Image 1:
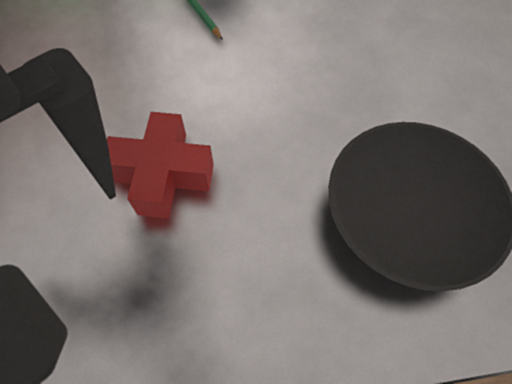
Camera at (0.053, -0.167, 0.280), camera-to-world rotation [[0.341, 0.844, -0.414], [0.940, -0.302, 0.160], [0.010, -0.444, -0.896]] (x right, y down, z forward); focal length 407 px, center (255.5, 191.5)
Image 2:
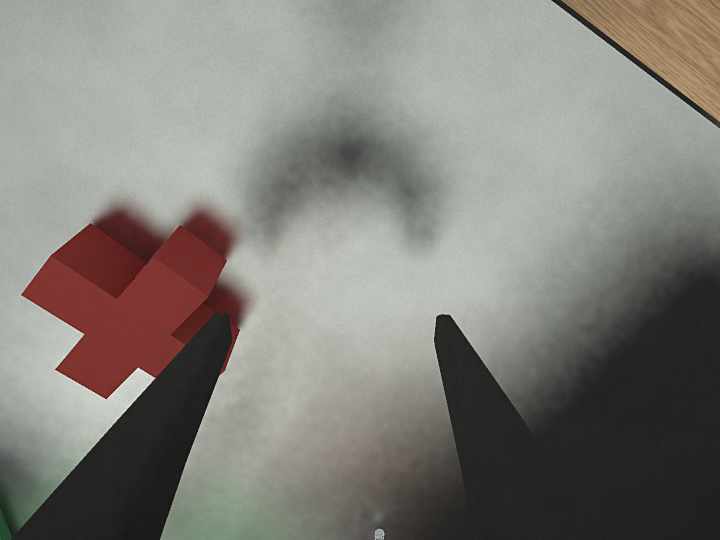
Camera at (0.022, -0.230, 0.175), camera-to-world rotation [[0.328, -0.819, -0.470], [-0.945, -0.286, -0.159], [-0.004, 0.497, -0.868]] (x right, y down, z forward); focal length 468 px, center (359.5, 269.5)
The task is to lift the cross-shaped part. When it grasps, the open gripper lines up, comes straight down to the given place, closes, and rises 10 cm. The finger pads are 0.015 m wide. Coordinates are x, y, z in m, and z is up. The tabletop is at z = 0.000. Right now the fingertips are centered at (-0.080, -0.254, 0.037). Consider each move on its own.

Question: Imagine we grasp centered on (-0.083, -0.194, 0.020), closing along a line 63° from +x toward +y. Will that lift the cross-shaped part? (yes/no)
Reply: yes

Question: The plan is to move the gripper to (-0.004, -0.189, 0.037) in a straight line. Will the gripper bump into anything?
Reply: No.

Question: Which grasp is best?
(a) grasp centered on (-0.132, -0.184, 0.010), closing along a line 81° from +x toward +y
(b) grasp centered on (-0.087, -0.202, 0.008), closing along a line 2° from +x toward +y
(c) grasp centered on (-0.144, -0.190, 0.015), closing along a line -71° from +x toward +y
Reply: (a)

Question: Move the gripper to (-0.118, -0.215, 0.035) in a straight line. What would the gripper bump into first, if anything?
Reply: Nothing

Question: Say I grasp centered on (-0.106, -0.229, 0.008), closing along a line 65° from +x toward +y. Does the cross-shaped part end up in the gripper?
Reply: No.

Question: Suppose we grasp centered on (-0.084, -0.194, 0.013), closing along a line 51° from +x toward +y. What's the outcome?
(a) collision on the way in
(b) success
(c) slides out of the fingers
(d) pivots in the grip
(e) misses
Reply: b
